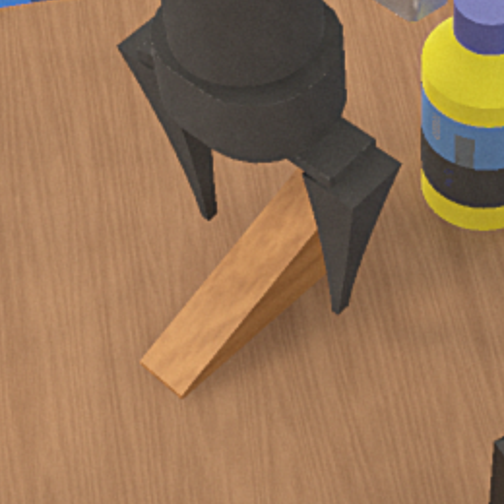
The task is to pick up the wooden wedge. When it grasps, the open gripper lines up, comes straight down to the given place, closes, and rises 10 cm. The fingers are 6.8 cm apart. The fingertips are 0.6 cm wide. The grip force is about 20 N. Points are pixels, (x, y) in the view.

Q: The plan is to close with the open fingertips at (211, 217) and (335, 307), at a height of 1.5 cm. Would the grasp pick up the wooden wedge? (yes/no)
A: yes
